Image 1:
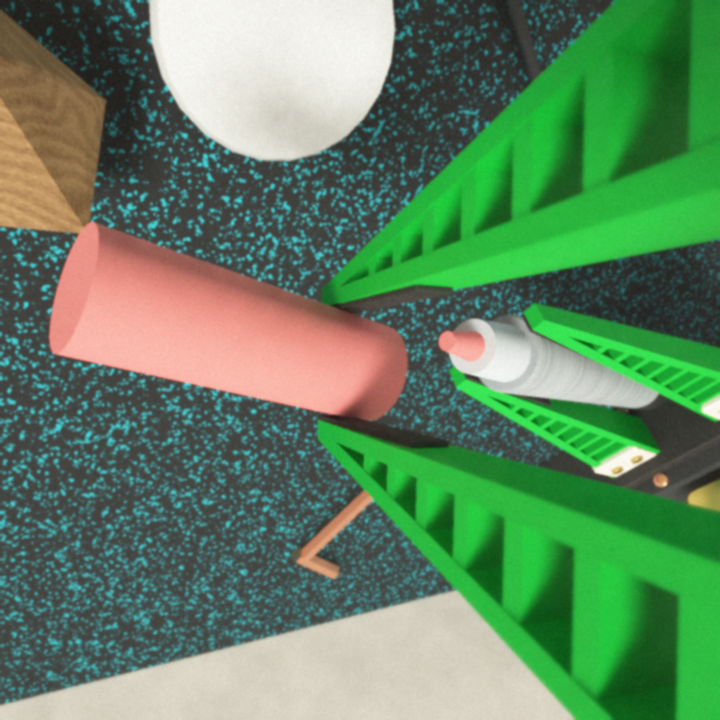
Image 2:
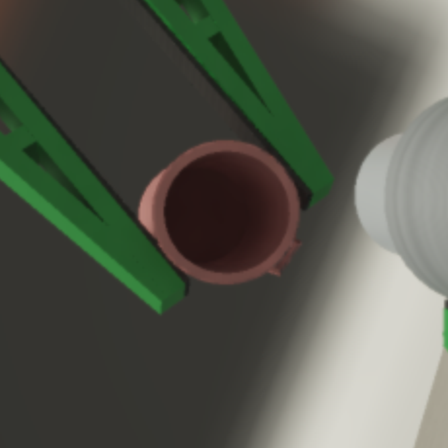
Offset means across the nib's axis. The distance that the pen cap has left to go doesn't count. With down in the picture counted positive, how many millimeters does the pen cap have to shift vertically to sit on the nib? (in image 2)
-3 mm
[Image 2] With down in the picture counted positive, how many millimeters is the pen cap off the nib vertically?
3 mm
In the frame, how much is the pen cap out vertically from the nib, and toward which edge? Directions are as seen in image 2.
3 mm, toward the bottom edge
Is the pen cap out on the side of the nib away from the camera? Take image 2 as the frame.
No
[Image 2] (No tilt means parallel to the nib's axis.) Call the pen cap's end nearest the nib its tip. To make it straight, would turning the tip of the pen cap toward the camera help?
No
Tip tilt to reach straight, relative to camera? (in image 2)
10° away from the camera.
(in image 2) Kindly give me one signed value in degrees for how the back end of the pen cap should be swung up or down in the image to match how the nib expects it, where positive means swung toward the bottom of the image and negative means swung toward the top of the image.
-2°
